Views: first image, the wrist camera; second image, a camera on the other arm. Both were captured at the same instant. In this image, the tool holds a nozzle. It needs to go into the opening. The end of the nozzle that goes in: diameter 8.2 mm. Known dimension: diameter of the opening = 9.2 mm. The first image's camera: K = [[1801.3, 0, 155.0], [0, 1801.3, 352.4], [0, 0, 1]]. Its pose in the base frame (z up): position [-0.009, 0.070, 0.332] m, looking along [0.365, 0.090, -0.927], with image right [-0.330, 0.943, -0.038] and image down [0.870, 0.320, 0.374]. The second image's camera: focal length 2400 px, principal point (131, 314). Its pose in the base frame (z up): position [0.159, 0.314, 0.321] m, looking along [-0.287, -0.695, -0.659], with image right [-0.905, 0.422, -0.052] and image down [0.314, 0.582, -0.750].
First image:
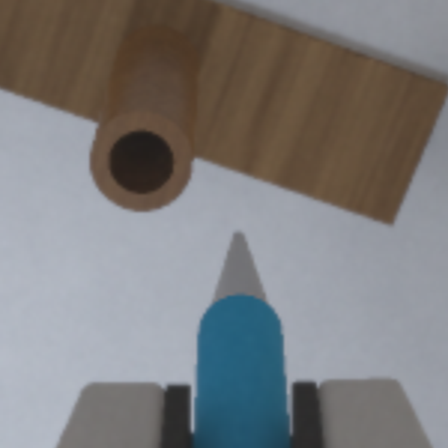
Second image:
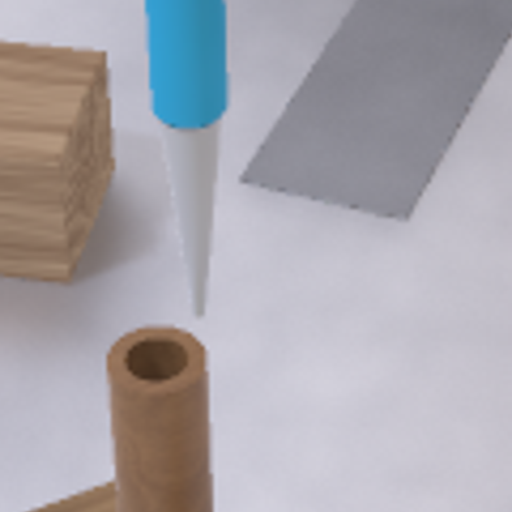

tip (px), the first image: (238, 237)
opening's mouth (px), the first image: (141, 162)
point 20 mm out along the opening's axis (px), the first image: (134, 205)
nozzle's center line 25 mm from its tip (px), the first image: (239, 304)
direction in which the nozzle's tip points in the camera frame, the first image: [0.04, -0.37, 0.93]
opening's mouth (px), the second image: (156, 359)
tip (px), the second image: (198, 313)
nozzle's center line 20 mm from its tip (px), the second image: (193, 196)
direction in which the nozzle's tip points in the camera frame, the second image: [0.05, 0.75, 0.66]
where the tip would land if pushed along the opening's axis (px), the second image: (203, 419)
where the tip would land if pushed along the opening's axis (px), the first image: (238, 193)
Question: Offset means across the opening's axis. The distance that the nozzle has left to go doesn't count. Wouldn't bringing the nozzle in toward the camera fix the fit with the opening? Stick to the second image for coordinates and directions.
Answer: No
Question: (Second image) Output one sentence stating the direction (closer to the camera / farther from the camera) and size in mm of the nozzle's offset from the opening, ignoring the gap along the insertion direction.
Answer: The nozzle is 12.8 mm closer to the camera.
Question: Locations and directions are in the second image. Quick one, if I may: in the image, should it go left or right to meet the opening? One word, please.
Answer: left
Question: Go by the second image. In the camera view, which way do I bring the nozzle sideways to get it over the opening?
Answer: To the left
